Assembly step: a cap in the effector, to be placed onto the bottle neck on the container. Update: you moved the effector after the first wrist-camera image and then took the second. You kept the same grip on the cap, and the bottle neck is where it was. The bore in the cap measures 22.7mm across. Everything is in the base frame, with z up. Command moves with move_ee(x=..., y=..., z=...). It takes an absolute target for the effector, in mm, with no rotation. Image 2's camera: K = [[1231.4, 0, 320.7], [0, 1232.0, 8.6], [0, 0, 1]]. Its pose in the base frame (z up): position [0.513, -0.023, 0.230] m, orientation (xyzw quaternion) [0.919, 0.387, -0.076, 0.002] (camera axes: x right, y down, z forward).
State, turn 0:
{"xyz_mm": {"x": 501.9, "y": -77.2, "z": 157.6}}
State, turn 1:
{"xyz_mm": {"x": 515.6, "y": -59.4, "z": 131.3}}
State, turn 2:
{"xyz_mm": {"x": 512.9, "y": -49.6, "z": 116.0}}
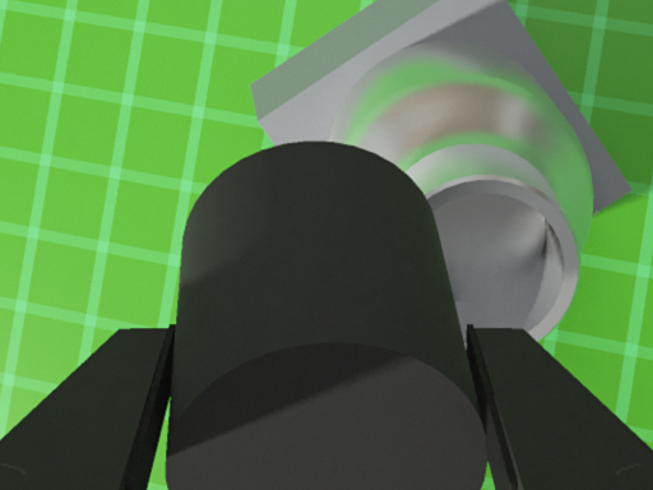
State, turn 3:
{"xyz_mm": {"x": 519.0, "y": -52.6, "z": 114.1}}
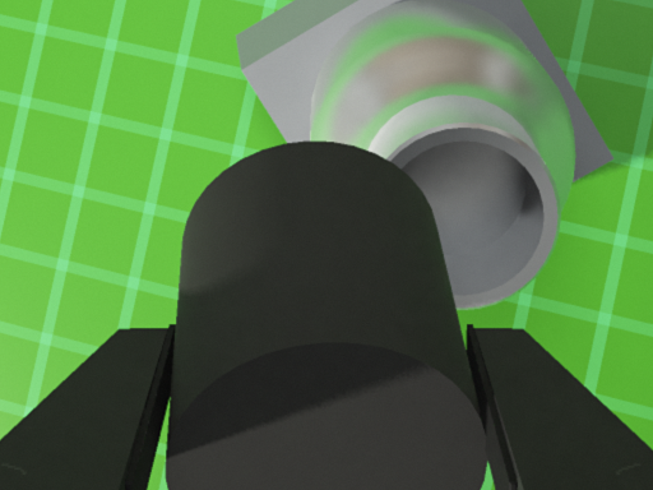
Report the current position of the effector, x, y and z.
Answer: {"x": 519.0, "y": -52.6, "z": 114.1}
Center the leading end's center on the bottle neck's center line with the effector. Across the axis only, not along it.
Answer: move_ee(x=529.7, y=-40.0, z=112.0)
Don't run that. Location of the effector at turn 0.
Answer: {"x": 501.9, "y": -77.2, "z": 157.6}
